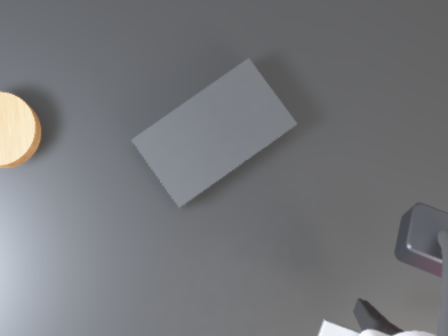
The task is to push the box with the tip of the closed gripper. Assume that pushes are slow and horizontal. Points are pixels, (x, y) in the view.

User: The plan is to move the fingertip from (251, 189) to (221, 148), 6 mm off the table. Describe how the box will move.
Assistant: It slides along with almost no turn.
